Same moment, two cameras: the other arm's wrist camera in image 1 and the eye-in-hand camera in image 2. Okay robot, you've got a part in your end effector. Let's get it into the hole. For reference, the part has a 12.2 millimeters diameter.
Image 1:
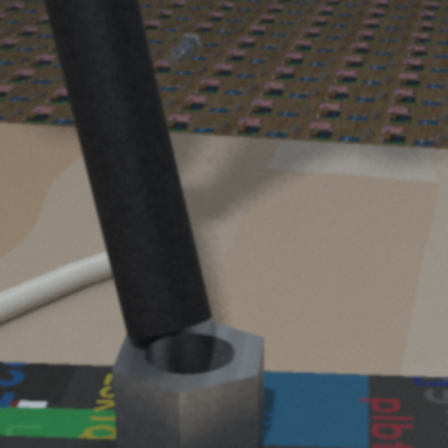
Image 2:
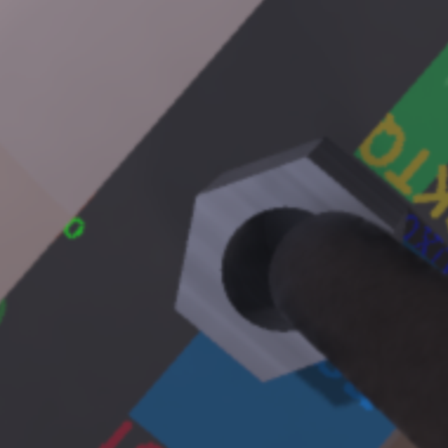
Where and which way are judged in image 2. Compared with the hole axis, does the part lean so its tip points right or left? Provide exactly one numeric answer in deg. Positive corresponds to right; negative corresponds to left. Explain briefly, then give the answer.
Tip at (331, 272)
30 mm back along its center line: (406, 334)
If it were straight, that would be at (280, 346)
The difference has a component of 122.8 px right
At about 11.65 px/mm, that's 122.8 / 11.65 = 10.5 mm
Its back end leans asin(10.5 / 30) = 20° that way, so its tip points left
Answer: -20
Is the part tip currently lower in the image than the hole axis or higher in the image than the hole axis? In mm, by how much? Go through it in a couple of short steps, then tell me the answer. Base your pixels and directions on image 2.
Tip at (331, 272), hole at (284, 269)
Gap along the axis ≈ 2.3 mm
Pushed straight in, it lands at (334, 268)
Its miss has a component of 0.5 px up in the image
Scale that way ≈ 10.04 px/mm
Offset = 0.5 / 10.04 = 0.0 mm
Answer: 0.0 mm
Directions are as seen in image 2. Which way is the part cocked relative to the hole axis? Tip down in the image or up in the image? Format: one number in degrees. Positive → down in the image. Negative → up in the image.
1
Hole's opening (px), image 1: (190, 353)
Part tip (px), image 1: (170, 326)
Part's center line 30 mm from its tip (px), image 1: (118, 113)
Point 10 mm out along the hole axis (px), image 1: (188, 287)
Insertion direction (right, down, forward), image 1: [-0.02, 0.89, 0.45]
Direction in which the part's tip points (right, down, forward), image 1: [0.21, 0.96, 0.18]
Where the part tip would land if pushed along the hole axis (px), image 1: (170, 340)
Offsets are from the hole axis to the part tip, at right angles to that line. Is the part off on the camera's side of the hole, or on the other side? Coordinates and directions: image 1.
the other side
